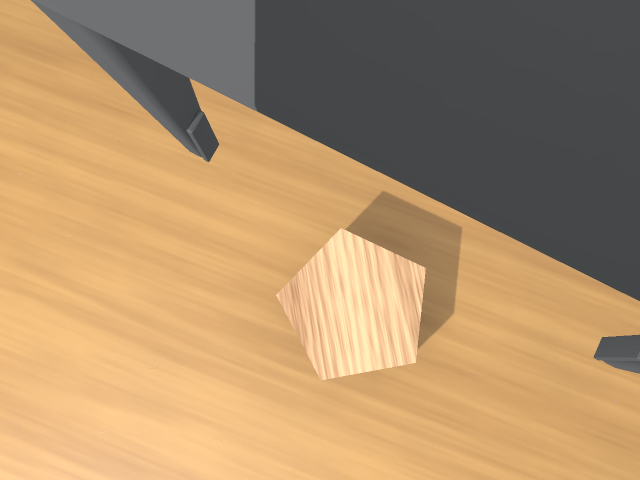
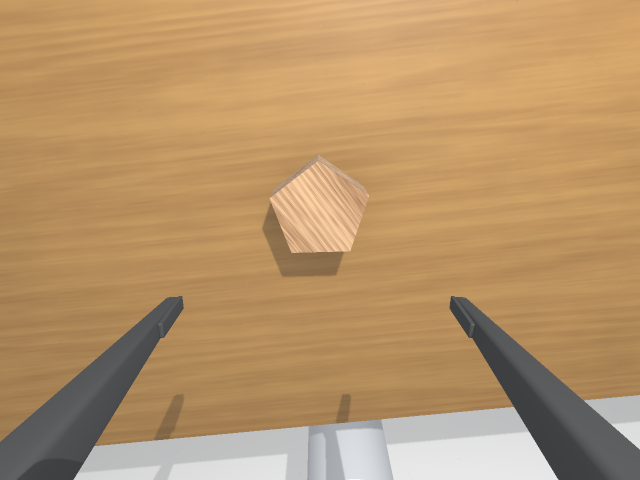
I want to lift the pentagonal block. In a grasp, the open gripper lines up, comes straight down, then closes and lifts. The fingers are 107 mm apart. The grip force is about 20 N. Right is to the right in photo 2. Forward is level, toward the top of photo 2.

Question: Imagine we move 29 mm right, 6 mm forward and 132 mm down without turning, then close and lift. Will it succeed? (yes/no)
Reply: no
